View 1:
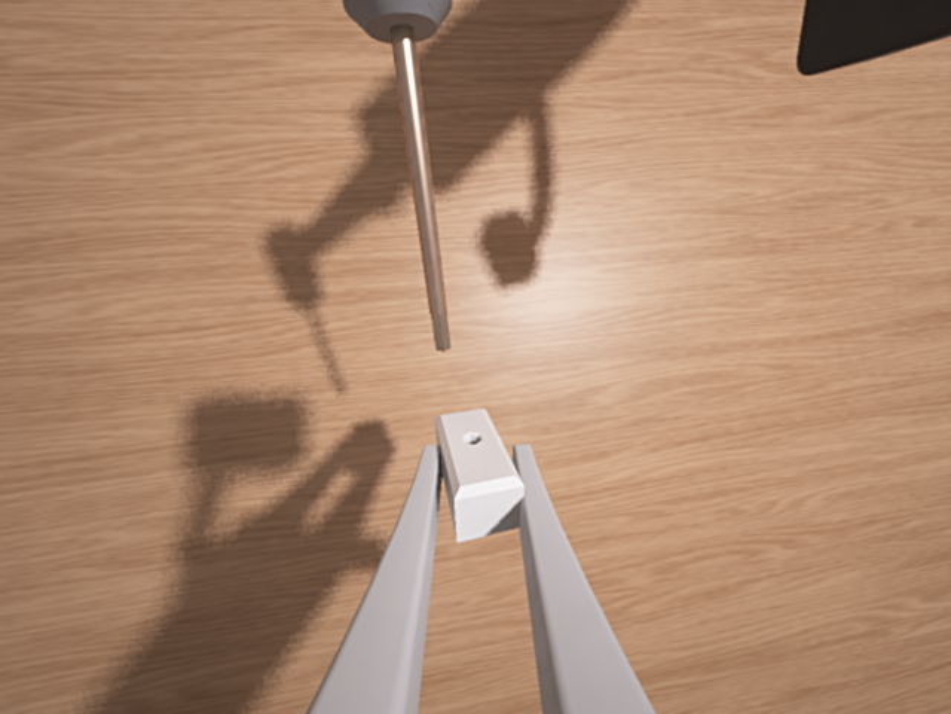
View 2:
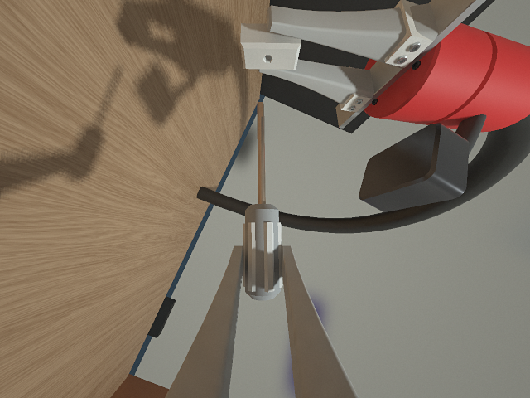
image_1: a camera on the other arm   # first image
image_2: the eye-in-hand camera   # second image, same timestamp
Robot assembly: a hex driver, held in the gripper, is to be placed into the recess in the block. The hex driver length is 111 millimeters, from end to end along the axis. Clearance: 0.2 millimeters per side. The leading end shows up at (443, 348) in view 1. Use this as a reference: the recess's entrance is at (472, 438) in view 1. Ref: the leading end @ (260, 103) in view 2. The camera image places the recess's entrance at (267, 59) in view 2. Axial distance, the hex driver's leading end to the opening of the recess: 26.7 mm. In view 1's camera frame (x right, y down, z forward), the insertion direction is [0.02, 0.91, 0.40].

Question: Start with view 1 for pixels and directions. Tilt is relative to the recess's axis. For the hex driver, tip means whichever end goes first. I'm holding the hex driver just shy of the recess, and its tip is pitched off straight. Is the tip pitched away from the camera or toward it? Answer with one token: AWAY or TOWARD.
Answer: AWAY
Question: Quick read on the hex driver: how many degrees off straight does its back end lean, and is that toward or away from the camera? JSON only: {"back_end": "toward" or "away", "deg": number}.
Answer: {"back_end": "toward", "deg": 2}
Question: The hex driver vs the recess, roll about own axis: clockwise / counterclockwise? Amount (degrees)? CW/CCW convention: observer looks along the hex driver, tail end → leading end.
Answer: Can't tell exactly from this view: probably between 16° clockwise and 17° counterclockwise. A closer look or another angle would help.
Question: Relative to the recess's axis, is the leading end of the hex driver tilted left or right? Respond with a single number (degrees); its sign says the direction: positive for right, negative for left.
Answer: 3
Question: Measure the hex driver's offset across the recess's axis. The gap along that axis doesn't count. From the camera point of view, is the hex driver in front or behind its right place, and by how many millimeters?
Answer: Behind, 3 mm
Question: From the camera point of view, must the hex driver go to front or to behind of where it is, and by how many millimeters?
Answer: To front, 3 mm
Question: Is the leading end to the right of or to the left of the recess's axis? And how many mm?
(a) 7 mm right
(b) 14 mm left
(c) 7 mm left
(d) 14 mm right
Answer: c
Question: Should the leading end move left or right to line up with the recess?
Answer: right
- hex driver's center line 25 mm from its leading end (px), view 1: (430, 249)
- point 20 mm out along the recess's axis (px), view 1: (470, 375)
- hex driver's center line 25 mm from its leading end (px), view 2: (261, 141)
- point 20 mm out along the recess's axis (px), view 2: (267, 86)
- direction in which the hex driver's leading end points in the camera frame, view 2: [-0.01, -0.99, 0.16]
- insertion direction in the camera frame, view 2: [0.00, -0.98, 0.21]
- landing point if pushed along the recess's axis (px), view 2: (260, 67)
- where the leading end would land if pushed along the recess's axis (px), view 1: (448, 433)
